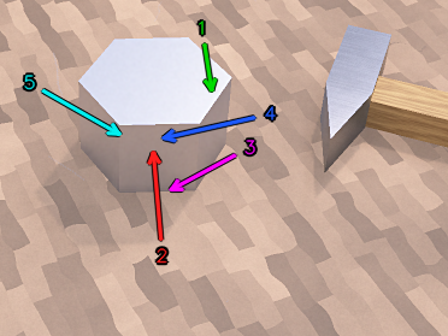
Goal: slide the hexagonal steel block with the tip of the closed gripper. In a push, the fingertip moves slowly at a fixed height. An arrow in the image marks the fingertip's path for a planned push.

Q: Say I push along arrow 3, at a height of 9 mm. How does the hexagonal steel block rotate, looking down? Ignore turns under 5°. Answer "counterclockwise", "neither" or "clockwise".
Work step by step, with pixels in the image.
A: The push goes from [234, 155] to [171, 189].
In the image, it goes mostly left.
The center of mass is at [154, 113]. Projected to the push's height, it's at [153, 132].
The push's line passes below the center of mass.
Pushing left, below the center of mass, turns it clockwise.
Answer: clockwise
